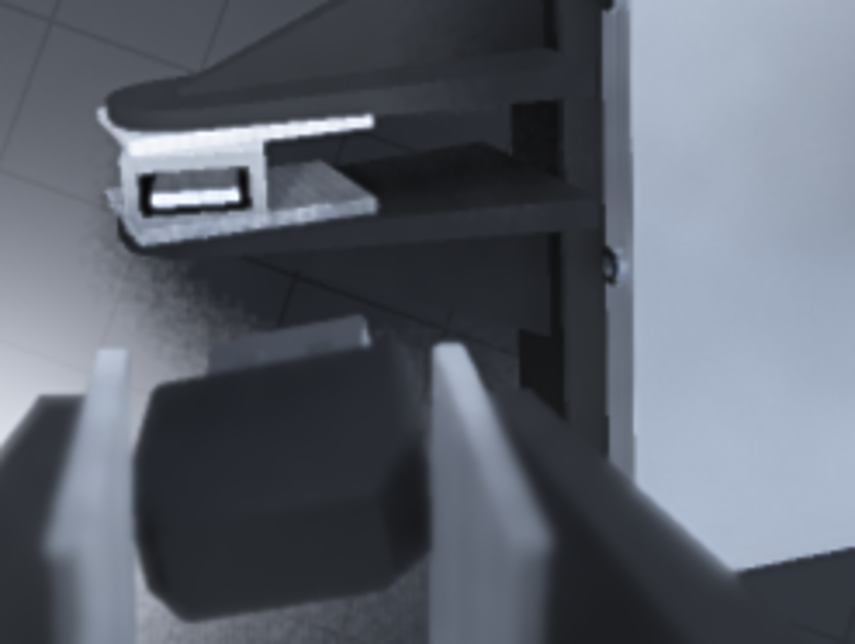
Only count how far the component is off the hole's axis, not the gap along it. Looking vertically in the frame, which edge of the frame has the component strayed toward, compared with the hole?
The top edge
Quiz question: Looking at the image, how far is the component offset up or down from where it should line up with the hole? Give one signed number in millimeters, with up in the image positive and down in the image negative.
+1.6 mm
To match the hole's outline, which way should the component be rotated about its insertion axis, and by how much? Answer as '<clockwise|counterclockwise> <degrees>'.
clockwise 8
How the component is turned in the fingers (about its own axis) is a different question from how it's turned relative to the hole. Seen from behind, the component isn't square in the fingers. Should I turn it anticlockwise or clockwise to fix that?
clockwise
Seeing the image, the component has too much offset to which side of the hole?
The right
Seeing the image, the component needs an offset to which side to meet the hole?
The left
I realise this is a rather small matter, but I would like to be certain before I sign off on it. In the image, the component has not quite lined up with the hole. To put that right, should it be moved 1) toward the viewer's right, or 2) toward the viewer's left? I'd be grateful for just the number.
2
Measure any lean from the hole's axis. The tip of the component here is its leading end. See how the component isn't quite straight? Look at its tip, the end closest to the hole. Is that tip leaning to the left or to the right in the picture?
Right
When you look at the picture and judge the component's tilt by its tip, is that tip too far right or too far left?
The tip is too far right.
